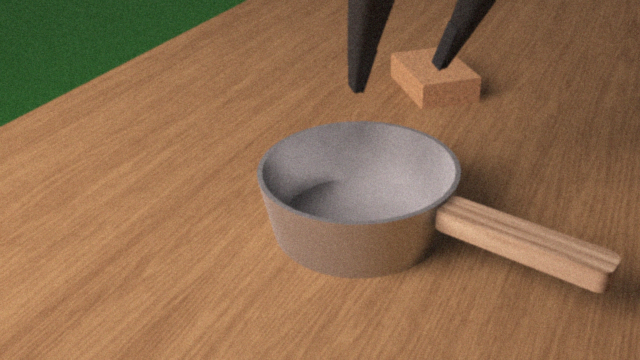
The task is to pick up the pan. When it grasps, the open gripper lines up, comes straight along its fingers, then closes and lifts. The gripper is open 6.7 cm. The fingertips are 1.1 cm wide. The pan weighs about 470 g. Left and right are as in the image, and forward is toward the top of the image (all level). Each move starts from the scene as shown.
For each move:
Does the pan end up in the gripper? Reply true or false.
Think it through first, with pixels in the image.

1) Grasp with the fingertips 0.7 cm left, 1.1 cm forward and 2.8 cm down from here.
Open fingertips: (350, 116) and (422, 95)
Their height above the table: 5.7 cm
Way in: clear.
Between the pads: nothing. They close 0.8 cm short of it.
Answer: false

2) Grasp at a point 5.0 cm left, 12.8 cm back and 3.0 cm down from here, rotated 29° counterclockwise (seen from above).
Open fingertips: (304, 241) and (361, 184)
Their height above the table: 5.6 cm
Way in: clear.
Between the pads: nothing. They close 0.6 cm short of it.
Answer: false
